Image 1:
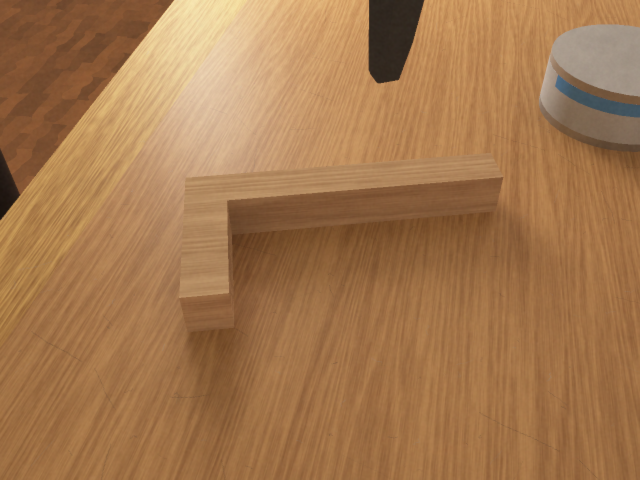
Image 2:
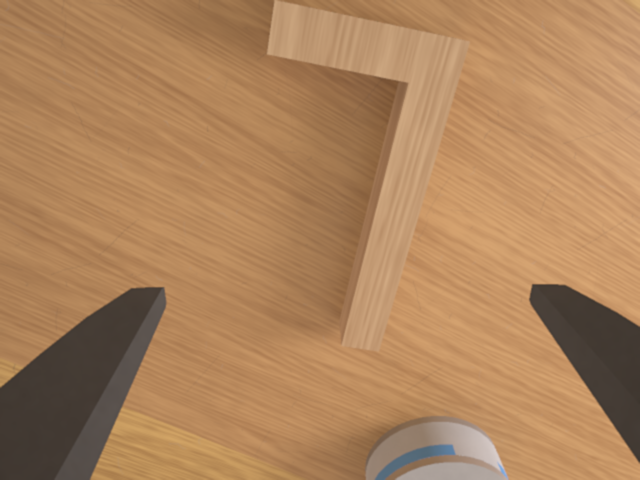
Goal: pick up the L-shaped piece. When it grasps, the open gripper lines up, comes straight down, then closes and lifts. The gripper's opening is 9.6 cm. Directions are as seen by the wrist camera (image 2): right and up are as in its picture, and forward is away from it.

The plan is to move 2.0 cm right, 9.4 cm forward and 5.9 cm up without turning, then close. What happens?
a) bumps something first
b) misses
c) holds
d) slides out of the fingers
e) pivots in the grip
c

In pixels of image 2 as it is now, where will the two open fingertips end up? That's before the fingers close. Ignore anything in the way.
[274, 139] and [489, 138]

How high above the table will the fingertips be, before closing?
1.3 cm

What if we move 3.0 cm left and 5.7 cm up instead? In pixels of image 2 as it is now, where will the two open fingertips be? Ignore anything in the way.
[52, 77] and [418, 76]

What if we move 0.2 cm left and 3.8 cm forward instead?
[193, 282] and [478, 280]

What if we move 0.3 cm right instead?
[178, 295] and [543, 292]

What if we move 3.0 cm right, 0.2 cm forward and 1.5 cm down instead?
[282, 351] and [639, 348]

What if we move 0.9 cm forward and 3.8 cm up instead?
[175, 156] and [517, 155]

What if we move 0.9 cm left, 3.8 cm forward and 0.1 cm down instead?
[172, 287] and [457, 284]
